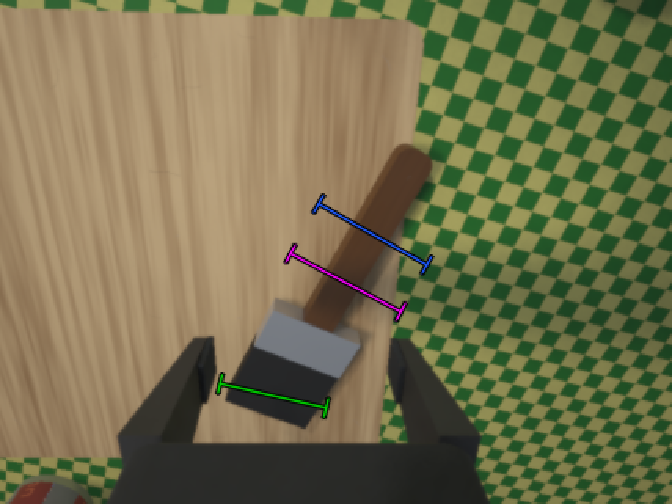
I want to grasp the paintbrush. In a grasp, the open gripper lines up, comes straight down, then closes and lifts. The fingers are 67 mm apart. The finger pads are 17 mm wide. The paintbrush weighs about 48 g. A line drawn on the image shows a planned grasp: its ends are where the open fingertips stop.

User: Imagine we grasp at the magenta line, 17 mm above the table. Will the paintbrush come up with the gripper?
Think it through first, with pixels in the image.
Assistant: Open fingertips: (290, 253) and (400, 311)
Way in: clear.
Between the pads: nothing. They close 5 mm short of it.
Answer: No.
